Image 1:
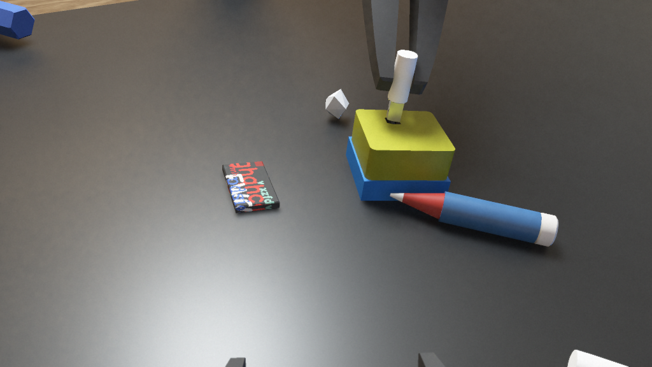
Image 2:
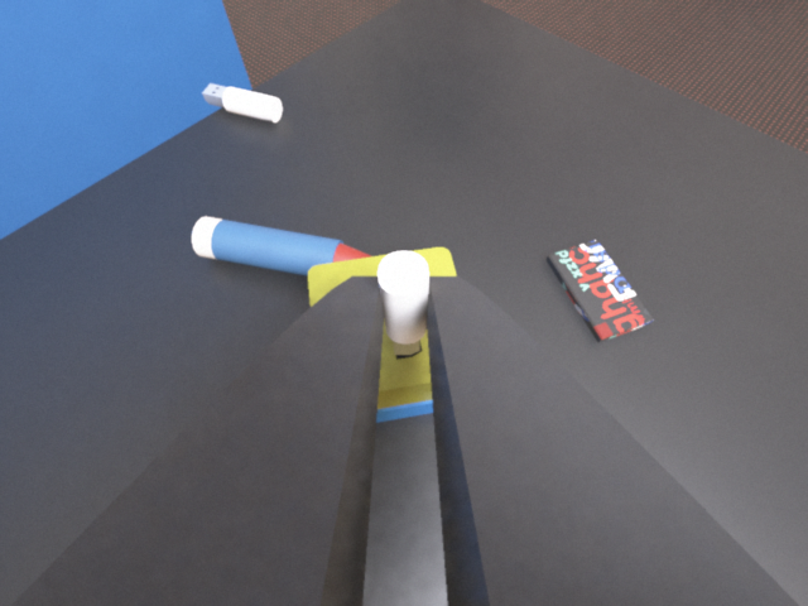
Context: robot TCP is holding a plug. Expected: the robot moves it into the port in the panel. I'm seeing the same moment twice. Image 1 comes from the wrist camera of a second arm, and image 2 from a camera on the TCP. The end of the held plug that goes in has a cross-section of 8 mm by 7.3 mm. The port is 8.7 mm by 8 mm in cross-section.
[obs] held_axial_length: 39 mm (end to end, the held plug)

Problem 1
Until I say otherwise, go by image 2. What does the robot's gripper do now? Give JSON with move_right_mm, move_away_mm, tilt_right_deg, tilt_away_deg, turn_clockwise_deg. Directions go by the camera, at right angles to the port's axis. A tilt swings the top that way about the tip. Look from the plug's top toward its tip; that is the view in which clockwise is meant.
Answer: {"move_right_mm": 0.0, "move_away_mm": 0.1, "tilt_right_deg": 1, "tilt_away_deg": 0, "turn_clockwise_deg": -10}
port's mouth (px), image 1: (392, 120)
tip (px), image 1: (392, 118)
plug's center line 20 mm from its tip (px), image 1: (400, 86)
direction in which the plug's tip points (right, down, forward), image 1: [-0.13, 0.82, 0.56]
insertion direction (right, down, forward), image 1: [-0.11, 0.82, 0.57]
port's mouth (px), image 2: (407, 343)
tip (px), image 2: (407, 342)
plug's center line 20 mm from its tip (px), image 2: (405, 311)
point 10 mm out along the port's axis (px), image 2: (407, 329)
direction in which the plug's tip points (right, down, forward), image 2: [0.03, 0.47, 0.88]
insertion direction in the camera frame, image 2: [0.00, 0.47, 0.88]
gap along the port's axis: 1.3 mm
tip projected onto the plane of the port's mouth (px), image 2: (407, 344)
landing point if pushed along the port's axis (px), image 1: (392, 120)
